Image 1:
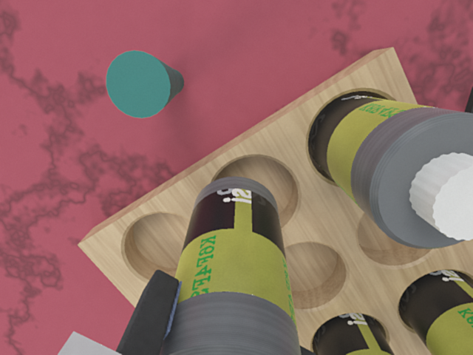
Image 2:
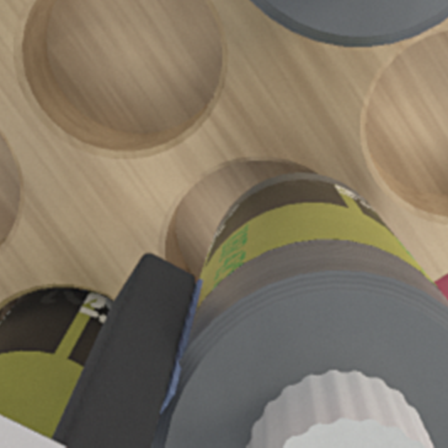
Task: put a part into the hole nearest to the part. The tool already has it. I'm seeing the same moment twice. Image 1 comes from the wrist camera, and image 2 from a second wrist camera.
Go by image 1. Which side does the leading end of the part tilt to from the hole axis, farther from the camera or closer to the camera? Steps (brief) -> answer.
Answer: If it were straight, the part would be seen about 25° from end-on
It's seen about 35° from end-on
Its rear end leans 35 - 25 = 10° farther from the camera, so its leading end points closer to the camera
Answer: Closer
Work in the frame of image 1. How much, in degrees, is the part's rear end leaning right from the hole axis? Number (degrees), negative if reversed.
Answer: -3
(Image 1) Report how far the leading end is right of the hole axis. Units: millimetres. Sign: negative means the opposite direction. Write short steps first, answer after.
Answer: Leading end at x=235, y=211, hole at x=254, y=200
Gap along the axis ≈ 10.3 mm
Pushed straight in, it lands at x=235, y=203
Its miss has a component of 18.9 px left
Scale that way ≈ 1.69 px/mm
Offset = 18.9 / 1.69 = 11.2 mm
Answer: -11.2
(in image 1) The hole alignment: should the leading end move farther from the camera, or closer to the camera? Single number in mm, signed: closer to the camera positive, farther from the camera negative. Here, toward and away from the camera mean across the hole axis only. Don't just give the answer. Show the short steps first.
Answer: Image 1: leading end at x=235, y=211, hole at x=254, y=200
Image 2: leading end at x=300, y=262, hole at x=259, y=254
Let g be the gap along the axis, d the offset away from image 1's camera, and s the offset to the right in image 1
s ≈ -11.2 mm
In image 1 it looks 4.4 mm out along the axis: 0.39 g + 0.92 d + 0.07 s = 4.4
In image 2 it looks 1.0 mm out along the axis: 0.42 g - 0.89 d + 0.19 s = 1.0
Solving: g = 10.2 mm, d = 1.3 mm
Answer: 1.3
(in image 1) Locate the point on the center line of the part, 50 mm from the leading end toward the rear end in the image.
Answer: x=232, y=281
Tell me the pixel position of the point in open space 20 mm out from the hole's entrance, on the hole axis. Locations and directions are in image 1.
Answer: x=256, y=214
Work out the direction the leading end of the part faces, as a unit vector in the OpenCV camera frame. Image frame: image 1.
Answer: [0.05, -0.50, 0.86]
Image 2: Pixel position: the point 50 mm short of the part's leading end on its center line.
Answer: x=313, y=333
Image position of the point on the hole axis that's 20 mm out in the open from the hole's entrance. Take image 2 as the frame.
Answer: x=256, y=290
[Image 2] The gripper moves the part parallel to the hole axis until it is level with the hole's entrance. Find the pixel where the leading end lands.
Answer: x=299, y=245
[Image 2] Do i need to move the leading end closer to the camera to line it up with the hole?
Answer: No
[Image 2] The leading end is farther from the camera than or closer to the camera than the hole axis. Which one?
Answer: Closer
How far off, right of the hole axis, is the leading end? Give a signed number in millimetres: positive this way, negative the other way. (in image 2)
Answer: 10.8
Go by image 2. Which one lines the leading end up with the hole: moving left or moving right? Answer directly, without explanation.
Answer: Left
